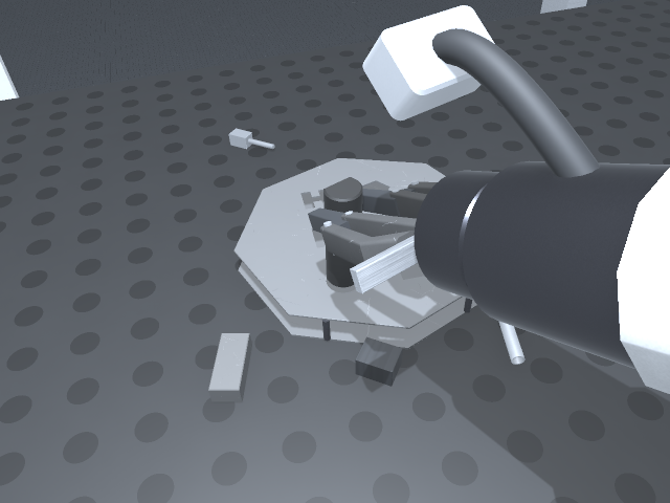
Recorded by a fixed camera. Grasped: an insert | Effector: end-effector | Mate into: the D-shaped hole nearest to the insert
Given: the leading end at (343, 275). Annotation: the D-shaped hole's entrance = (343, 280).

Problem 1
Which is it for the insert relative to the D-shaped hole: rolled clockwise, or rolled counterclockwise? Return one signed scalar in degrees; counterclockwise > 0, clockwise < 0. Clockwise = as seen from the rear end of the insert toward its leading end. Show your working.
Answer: Across its leading end, its midline runs from (330, 282) to (355, 268)
Matched to the D-shaped hole, that would run from (328, 278) to (358, 272)
So it's rolled about 23° counterclockwise
Answer: 23
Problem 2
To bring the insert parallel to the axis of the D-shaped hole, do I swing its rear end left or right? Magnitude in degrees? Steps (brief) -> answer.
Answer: Leading end at (343, 275)
50 mm back along its center line: (343, 225)
If it were straight, that would be at (341, 222)
The difference has a component of 1.9 px right
At about 1.49 px/mm, that's 1.9 / 1.49 = 1.3 mm
Its rear end leans asin(1.3 / 50) = 1° that way, so its leading end points left
Answer: Left, 1°
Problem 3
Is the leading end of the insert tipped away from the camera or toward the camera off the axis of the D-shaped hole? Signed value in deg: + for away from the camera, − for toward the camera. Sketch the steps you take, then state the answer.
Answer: Leading end at (343, 275)
50 mm back along its center line: (343, 225)
If it were straight, that would be at (341, 222)
The difference has a component of 3.6 px toward the camera
At about 0.94 px/mm, that's 3.6 / 0.94 = 3.8 mm
Its rear end leans asin(3.8 / 50) = 4° that way, so its leading end points away from the camera
Answer: 4
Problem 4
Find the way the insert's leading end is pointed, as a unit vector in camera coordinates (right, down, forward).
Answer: [0.01, 0.70, 0.71]
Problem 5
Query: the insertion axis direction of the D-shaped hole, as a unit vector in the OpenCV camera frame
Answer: [0.04, 0.75, 0.66]
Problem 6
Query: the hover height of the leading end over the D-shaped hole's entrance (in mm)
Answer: 3.5 mm
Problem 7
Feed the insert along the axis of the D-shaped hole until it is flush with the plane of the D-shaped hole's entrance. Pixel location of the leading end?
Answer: (343, 278)
